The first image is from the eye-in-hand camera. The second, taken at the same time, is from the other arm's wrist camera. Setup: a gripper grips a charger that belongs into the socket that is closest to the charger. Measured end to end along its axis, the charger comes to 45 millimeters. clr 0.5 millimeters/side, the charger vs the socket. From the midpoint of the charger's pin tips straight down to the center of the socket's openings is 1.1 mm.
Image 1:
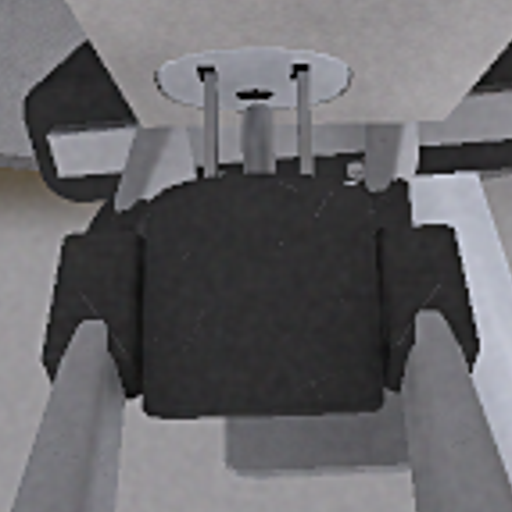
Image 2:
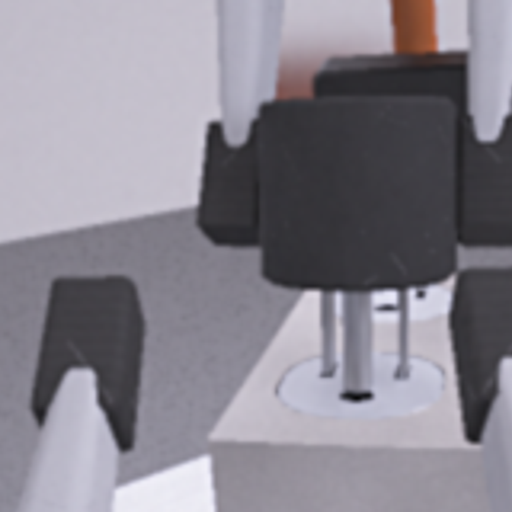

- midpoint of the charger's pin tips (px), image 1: [257, 94]
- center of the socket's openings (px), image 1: [254, 83]
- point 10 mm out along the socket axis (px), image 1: [255, 151]
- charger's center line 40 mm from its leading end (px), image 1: [263, 375]
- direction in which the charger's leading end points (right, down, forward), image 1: [-0.03, -0.96, 0.29]
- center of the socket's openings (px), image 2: [361, 382]
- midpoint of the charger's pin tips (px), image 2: [362, 380]
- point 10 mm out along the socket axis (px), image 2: [360, 324]
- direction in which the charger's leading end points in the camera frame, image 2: [0.02, 1.00, 0.09]
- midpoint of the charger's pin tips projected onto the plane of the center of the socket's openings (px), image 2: [362, 386]
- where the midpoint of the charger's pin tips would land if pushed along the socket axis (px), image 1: [257, 87]
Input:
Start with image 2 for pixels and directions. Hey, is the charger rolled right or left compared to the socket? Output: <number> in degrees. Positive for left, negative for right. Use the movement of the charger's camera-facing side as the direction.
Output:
0.0
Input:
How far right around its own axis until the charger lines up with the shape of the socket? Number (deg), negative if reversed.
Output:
0.0
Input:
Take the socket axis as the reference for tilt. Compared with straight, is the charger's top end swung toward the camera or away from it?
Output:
The top end is swung away from the camera.
